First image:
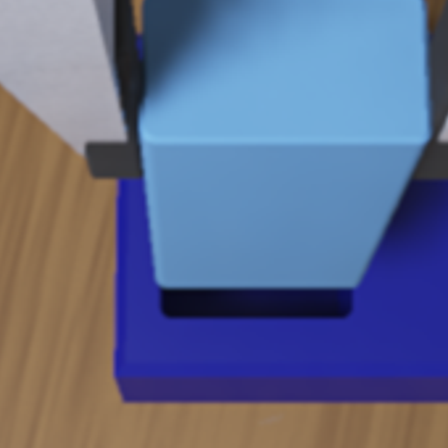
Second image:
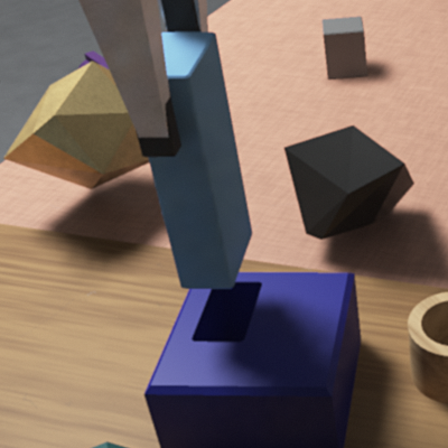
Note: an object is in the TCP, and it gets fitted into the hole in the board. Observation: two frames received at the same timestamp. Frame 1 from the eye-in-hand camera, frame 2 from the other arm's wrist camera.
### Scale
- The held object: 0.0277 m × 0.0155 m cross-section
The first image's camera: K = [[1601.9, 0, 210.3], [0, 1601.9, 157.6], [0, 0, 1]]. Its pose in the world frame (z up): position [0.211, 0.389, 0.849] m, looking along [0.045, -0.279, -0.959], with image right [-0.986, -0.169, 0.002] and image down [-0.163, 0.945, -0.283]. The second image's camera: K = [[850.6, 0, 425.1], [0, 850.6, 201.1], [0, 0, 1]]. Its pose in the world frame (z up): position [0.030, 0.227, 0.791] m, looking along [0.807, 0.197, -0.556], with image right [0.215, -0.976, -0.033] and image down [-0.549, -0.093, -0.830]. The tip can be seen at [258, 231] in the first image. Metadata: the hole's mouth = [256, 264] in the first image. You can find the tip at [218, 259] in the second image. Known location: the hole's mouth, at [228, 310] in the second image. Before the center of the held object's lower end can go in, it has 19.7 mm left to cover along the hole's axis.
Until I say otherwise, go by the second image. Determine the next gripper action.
It's lined up and straight, so slide it straight in.
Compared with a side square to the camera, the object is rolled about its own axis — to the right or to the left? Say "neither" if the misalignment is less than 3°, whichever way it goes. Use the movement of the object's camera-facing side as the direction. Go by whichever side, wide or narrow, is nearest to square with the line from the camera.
left
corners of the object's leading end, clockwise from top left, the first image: [160, 180], [355, 180], [357, 284], [159, 283]
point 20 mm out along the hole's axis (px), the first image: [260, 232]
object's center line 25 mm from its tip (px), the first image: [266, 182]
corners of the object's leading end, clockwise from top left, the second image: [206, 233], [251, 233], [231, 288], [182, 288]
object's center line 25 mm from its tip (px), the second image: [203, 190]
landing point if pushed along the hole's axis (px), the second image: [229, 309]
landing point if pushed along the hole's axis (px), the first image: [254, 263]
